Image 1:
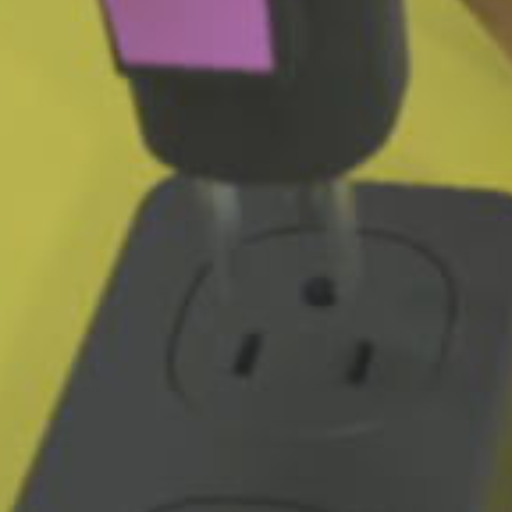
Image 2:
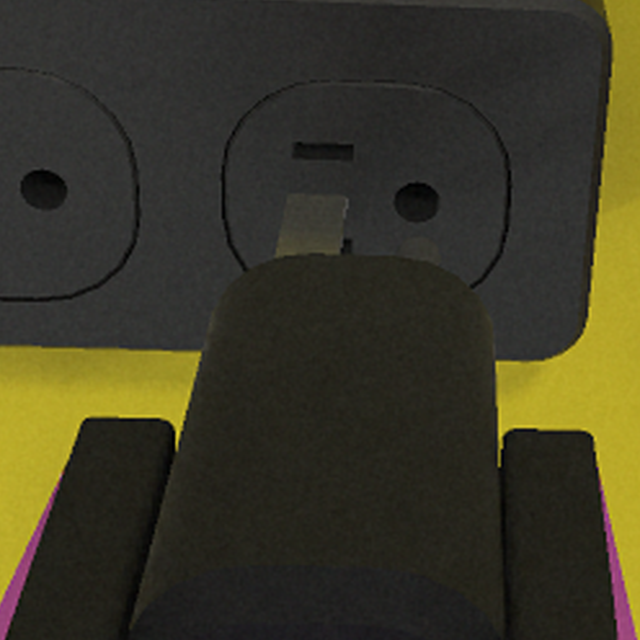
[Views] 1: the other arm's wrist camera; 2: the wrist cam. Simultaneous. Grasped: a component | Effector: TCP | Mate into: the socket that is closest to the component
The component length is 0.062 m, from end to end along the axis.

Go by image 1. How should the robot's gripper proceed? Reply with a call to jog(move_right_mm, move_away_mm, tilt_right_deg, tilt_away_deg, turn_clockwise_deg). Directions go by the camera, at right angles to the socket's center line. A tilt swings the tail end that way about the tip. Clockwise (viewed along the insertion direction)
jog(-0.1, -0.3, 0, 0, 0)
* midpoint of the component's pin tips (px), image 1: (302, 253)
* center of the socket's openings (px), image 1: (313, 326)
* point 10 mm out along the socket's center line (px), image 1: (302, 258)
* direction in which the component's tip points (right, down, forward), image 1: [0.03, 0.64, 0.77]
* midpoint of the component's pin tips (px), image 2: (364, 250)
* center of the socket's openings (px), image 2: (366, 201)
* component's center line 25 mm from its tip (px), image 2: (348, 395)
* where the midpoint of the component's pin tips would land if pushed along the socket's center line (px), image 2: (369, 201)
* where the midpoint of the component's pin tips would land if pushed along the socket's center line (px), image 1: (313, 324)
